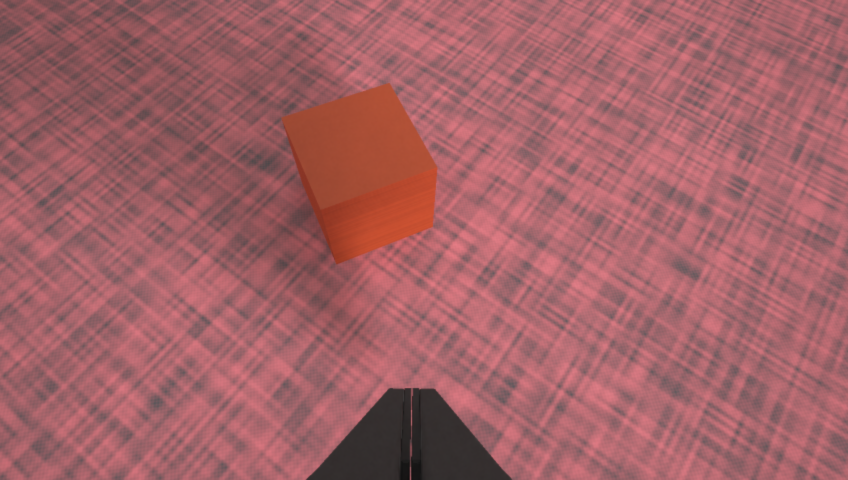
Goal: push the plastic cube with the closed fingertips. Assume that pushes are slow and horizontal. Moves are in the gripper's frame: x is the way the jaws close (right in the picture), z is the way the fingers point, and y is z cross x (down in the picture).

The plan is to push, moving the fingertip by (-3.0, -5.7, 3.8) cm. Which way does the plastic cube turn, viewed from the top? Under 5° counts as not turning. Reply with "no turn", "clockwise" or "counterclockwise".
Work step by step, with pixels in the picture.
The push goes from (411, 413) to (321, 193).
In the picture, it goes mostly up.
The center of mass is at (362, 176).
The push's line passes left of the center of mass.
Pushing up, left of the center of mass, turns it clockwise.
Answer: clockwise
